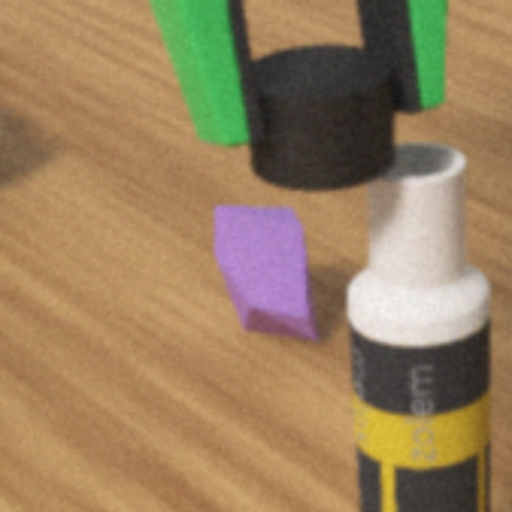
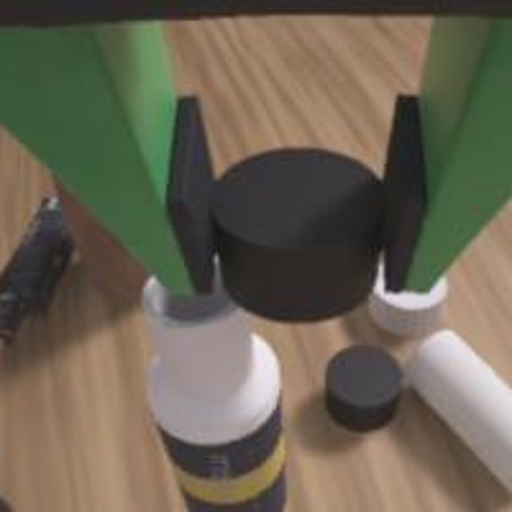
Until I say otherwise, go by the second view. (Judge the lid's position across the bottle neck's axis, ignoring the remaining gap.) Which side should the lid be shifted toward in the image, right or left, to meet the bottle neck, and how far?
Left, 13.6 mm
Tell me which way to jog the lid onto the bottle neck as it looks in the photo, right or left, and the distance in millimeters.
Left, 13.6 millimeters
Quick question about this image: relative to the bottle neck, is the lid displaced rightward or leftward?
It's displaced rightward.
